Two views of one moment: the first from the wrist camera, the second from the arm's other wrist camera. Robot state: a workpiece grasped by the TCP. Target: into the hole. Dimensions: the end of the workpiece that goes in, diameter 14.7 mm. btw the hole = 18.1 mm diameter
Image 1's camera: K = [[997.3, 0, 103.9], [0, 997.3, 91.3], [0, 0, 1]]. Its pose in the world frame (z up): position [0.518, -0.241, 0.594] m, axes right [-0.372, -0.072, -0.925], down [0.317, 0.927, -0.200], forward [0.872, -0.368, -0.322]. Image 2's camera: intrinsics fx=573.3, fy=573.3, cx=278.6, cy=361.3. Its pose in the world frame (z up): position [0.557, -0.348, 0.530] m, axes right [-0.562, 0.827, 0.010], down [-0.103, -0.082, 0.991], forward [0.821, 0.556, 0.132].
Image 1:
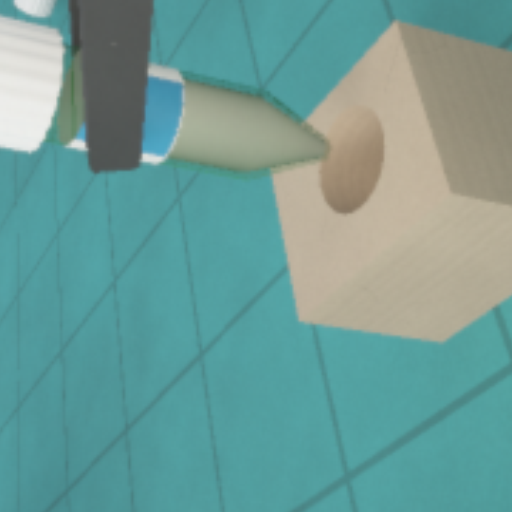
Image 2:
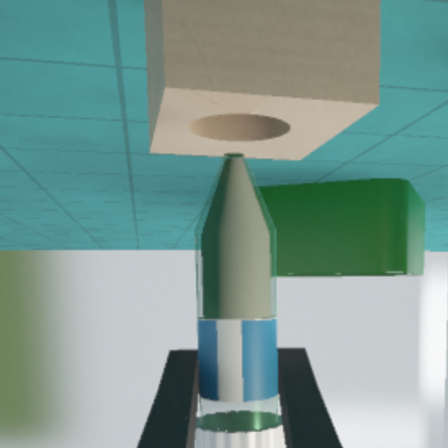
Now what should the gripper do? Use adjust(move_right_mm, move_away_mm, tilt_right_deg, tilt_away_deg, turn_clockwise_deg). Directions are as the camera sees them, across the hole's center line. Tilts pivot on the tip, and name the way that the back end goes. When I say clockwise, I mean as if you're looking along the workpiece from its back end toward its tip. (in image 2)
adjust(1.1, -0.1, 0, 0, 0)
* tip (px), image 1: (324, 149)
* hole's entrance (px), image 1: (350, 159)
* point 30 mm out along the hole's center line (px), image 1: (184, 124)
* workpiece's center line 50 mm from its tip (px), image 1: (32, 88)
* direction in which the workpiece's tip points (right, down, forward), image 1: [0.93, 0.20, 0.32]
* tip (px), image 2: (234, 155)
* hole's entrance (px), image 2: (239, 128)
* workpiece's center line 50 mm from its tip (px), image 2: (239, 428)
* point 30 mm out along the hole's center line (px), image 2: (242, 298)
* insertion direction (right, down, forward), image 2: [-0.01, -0.99, -0.13]
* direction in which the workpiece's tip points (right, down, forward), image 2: [-0.01, -0.99, -0.13]
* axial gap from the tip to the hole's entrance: 4.5 mm
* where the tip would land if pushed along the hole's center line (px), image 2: (233, 128)
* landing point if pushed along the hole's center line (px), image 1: (347, 154)
